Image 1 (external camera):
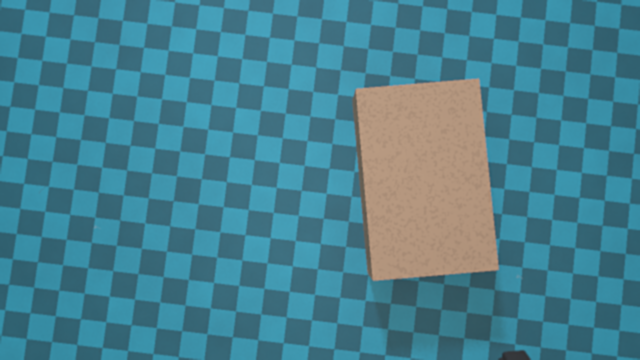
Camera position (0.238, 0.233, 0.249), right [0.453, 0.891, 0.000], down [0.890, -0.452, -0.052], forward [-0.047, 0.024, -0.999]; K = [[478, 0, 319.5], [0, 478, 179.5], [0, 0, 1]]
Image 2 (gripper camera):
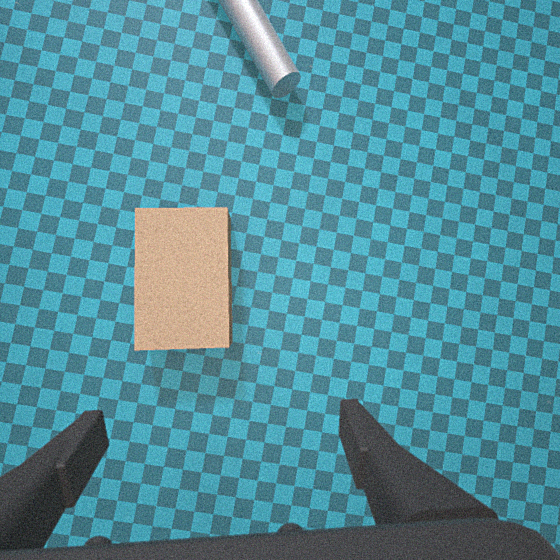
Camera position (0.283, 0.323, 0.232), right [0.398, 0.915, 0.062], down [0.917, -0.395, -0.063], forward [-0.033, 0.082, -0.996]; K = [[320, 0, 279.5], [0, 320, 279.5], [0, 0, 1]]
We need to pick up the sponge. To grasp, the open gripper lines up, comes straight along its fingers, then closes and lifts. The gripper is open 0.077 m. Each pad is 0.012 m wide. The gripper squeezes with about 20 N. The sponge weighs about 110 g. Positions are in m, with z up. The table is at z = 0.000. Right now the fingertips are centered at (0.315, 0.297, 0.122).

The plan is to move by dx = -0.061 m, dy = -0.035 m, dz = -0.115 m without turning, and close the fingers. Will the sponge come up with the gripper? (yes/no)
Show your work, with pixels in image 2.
Open fingertips: (104, 299) and (218, 296)
Their height above the table: 0.006 m
Way in: a finger hits the sponge at (216, 318).
Answer: no

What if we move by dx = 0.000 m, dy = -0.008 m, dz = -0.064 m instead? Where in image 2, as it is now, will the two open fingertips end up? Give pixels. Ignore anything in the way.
(149, 386) and (296, 380)

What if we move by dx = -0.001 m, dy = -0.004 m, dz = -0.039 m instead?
(140, 394) and (310, 387)
